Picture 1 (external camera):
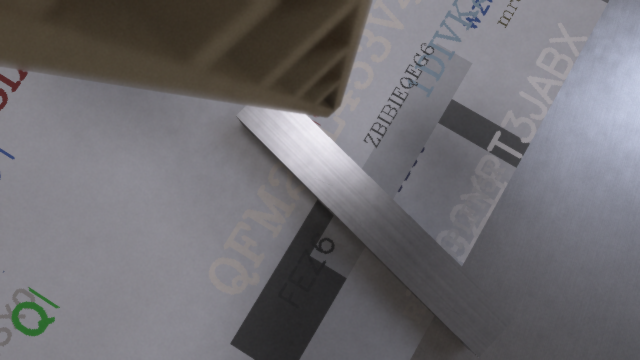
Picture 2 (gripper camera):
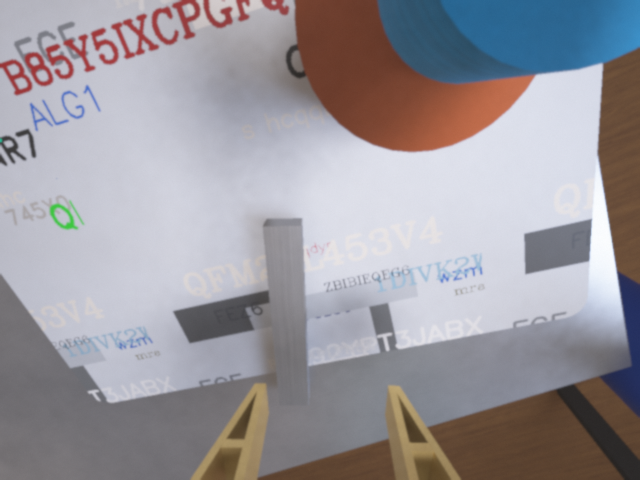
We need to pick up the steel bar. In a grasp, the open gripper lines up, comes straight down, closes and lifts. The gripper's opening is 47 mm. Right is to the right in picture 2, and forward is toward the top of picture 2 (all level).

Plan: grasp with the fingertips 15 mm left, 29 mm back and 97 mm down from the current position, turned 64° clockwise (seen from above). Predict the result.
A finger hits the steel bar on the way in.
